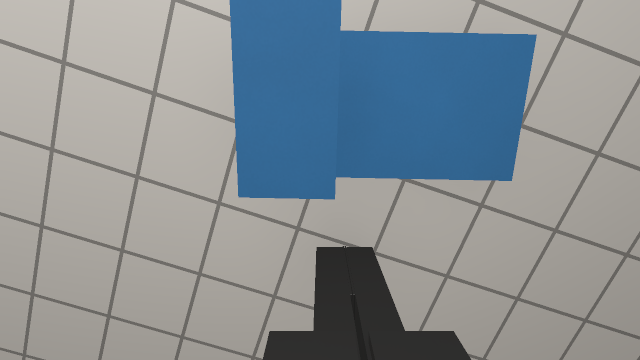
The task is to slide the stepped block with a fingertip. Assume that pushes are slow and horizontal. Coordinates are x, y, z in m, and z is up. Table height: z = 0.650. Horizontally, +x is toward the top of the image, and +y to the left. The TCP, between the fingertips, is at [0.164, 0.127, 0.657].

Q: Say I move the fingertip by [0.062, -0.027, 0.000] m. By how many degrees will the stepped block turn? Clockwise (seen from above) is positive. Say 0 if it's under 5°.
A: -30

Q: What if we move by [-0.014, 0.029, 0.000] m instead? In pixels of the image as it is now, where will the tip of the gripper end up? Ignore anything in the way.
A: [279, 290]

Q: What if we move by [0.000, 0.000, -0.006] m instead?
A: [342, 257]

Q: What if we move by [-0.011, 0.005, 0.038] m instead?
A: [336, 351]

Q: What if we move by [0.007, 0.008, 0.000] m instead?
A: [326, 249]
